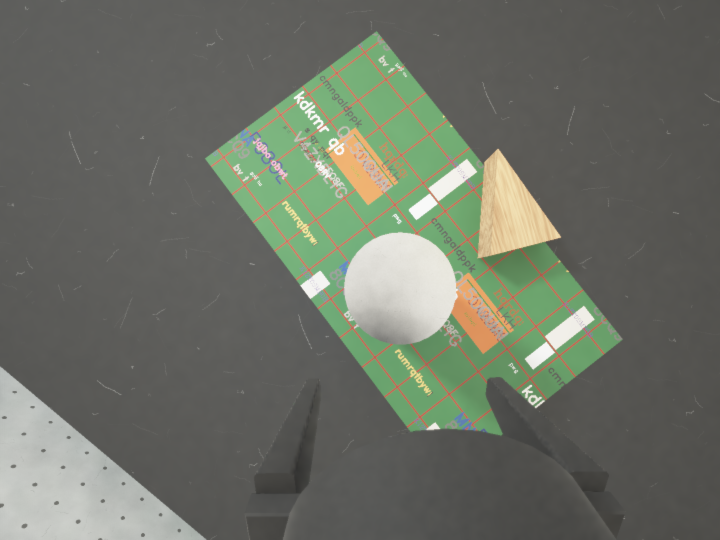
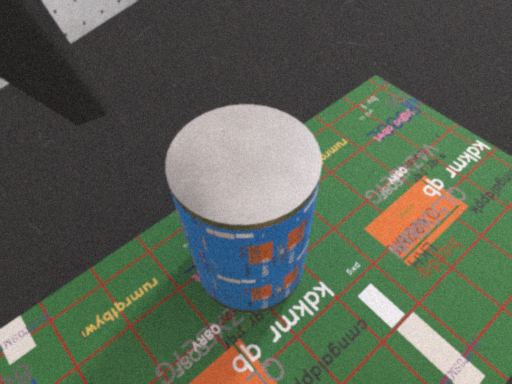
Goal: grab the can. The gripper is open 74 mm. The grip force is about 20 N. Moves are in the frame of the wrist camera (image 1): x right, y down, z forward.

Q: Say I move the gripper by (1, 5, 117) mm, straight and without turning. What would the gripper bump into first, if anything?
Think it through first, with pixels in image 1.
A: Path of the gripper's tip: (403, 387) to (384, 339)
Height above the table: 173 mm to 56 mm
Nothing is in the way.
Answer: Nothing
